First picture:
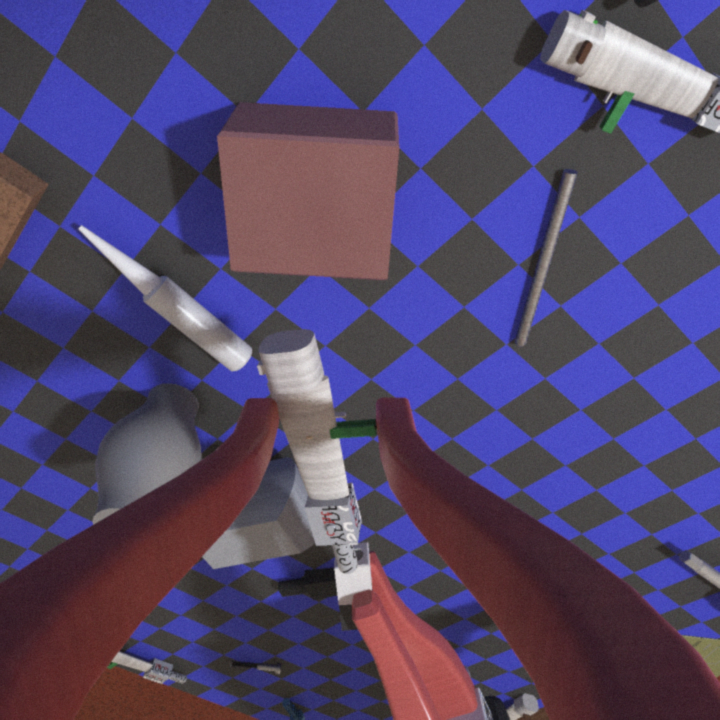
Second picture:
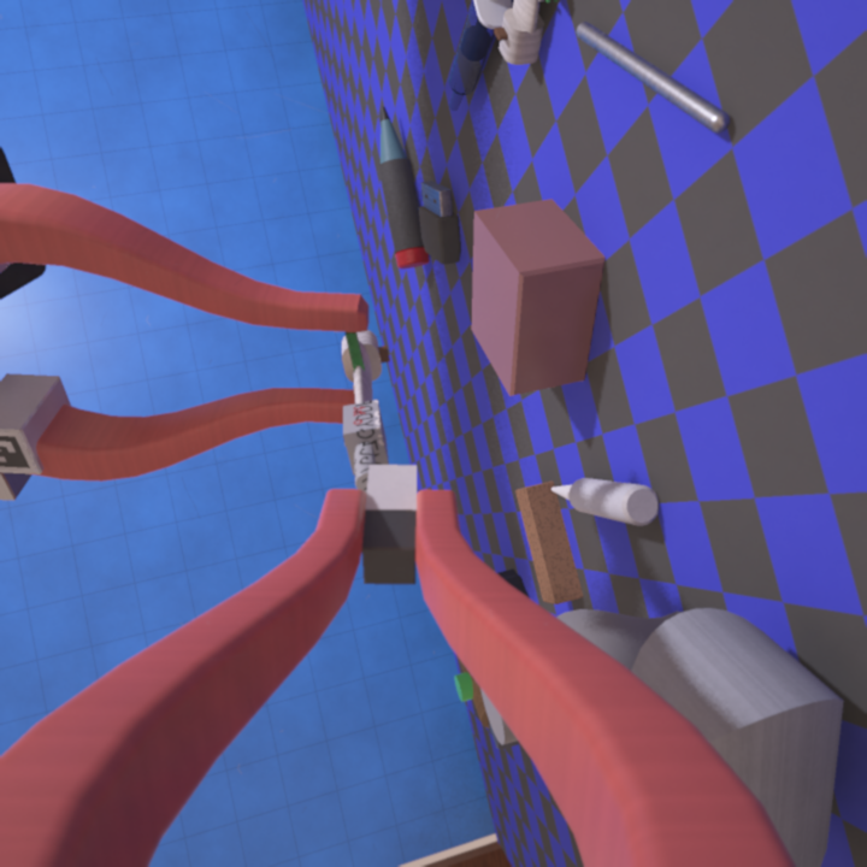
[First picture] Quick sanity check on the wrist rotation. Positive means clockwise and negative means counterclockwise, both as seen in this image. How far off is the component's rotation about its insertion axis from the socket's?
10°

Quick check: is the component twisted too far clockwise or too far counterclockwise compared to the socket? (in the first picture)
clockwise

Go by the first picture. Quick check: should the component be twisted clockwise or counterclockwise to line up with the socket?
counterclockwise

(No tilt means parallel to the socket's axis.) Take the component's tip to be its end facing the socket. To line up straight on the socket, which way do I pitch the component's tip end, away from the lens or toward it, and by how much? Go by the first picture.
Toward the lens, 5°

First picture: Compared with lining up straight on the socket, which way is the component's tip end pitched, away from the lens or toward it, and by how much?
Away from the lens, 5°

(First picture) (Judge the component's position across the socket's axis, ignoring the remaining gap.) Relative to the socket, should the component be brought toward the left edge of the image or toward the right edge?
It should be brought toward the right edge.

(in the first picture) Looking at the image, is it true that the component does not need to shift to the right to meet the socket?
No

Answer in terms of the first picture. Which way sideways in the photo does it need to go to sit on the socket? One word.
right

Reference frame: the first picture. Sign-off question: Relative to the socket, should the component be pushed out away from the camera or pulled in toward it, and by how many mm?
Out away from the camera, 5.2 mm

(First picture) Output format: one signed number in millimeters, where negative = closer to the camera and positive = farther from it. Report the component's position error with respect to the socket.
-5.2

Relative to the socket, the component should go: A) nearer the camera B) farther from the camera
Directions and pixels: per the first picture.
B

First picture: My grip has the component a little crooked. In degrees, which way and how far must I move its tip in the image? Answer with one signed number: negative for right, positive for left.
7°

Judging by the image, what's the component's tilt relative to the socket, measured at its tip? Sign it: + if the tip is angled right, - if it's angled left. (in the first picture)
7°

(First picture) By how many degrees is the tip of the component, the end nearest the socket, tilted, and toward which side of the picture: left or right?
7° to the right
